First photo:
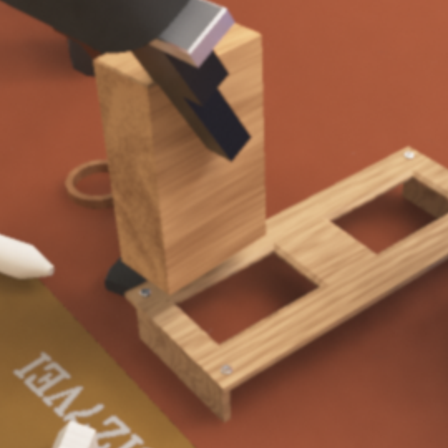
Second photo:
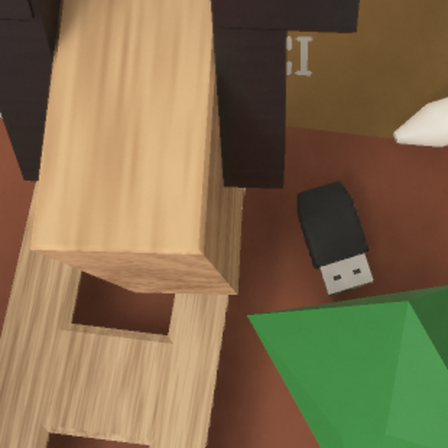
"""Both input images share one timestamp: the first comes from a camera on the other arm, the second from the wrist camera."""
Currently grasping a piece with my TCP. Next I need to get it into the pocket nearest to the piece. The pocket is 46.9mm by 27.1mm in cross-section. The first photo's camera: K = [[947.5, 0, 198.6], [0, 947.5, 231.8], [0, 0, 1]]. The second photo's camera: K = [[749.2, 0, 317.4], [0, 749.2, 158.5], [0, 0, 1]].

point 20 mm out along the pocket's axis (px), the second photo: [116, 231]
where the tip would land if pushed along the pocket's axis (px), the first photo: [197, 279]
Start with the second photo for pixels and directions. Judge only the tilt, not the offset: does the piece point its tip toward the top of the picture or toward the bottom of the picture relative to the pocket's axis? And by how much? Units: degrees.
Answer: 1° up
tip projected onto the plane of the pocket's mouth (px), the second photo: [200, 216]
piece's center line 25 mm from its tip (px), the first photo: [190, 192]
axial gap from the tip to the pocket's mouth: 1.5 cm
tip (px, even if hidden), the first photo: [194, 249]
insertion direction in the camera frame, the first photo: [0.05, 0.77, 0.63]
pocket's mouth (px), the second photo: [134, 244]
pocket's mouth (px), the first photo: [247, 292]
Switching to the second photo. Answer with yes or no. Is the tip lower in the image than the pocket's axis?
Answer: no
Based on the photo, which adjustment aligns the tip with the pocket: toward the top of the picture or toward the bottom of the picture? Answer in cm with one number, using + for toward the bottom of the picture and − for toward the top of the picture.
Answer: 0.8
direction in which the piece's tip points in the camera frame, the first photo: [0.06, 0.79, 0.61]
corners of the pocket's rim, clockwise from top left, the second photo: [102, 158], [195, 169], [167, 335], [69, 323]
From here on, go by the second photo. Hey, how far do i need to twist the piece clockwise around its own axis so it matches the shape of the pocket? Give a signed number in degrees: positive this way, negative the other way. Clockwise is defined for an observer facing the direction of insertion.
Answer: 6
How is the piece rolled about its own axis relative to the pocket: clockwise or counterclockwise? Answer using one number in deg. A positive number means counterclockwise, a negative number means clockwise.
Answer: 6
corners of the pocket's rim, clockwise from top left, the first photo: [173, 300], [273, 247], [320, 284], [218, 342]
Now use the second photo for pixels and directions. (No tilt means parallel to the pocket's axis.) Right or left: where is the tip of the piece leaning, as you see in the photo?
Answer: left
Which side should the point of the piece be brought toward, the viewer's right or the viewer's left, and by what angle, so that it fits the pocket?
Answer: The viewer's right, 2°
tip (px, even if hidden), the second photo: [192, 205]
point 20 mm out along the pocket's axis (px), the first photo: [246, 250]
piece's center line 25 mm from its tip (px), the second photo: [179, 184]
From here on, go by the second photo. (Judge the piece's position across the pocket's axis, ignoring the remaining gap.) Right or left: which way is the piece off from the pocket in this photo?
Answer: It's off to the right.
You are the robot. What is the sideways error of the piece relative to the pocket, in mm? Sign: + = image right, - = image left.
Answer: +18 mm
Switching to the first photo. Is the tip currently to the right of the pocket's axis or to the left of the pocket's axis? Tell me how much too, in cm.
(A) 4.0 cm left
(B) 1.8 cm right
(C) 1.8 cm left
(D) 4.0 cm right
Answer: C
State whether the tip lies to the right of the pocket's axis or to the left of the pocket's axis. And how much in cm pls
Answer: 1.8 cm left
